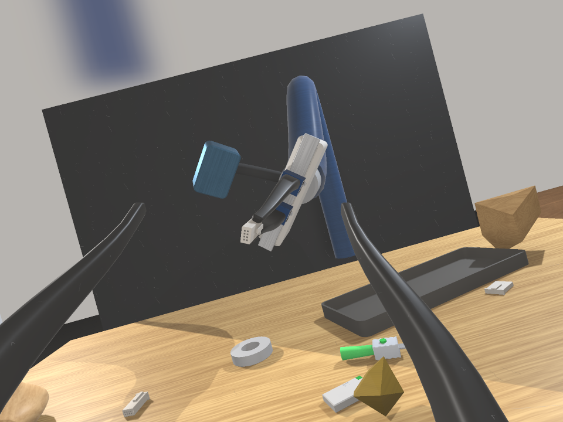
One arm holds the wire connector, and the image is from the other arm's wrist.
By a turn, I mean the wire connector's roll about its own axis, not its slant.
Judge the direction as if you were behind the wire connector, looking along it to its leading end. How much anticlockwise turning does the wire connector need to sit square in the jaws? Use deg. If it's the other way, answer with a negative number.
15
